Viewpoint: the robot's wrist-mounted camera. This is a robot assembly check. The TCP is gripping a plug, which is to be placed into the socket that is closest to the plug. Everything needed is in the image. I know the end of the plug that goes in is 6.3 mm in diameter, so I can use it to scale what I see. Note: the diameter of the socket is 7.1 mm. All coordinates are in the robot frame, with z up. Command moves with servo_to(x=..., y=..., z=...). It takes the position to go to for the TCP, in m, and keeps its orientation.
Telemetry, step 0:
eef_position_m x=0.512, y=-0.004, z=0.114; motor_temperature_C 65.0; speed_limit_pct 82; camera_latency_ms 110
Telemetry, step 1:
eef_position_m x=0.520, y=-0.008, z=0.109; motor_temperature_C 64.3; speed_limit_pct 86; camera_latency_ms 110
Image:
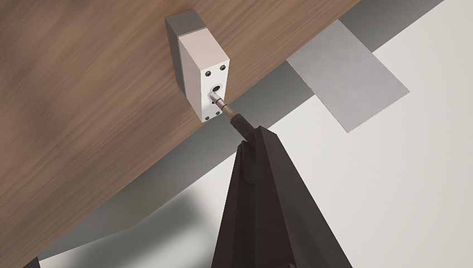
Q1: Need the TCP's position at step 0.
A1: x=0.512, y=-0.004, z=0.114
